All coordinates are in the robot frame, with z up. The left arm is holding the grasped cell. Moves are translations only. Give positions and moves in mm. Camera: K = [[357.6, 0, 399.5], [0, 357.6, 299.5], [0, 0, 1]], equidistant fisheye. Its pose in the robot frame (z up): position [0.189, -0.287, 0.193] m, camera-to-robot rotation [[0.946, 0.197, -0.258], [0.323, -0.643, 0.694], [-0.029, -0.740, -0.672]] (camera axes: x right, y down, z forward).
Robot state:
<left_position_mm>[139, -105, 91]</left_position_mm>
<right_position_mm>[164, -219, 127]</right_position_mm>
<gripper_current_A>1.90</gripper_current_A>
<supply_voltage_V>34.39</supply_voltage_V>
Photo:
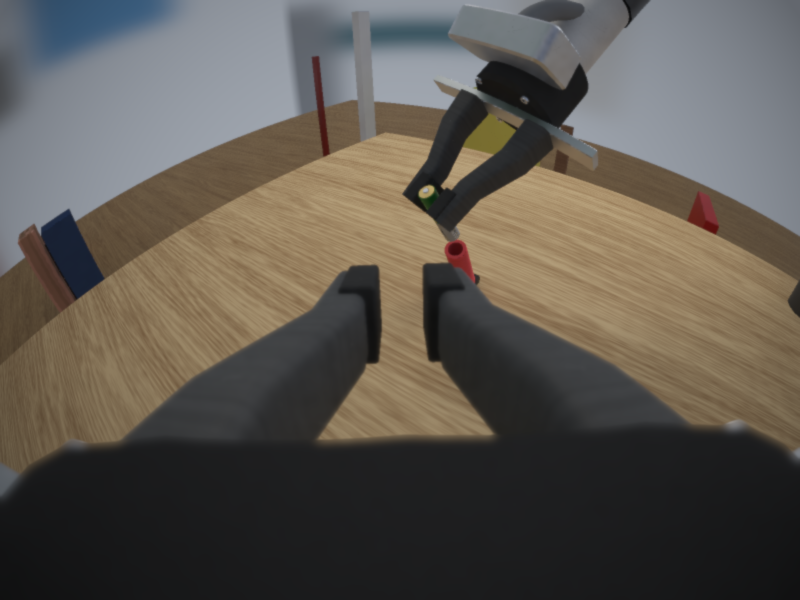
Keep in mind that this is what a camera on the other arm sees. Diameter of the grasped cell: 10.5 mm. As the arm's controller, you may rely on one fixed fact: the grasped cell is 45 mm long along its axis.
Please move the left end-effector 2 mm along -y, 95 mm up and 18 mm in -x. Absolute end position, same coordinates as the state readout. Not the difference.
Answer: [121, -107, 186]

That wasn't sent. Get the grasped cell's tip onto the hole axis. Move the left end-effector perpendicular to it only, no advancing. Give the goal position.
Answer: [138, -104, 91]
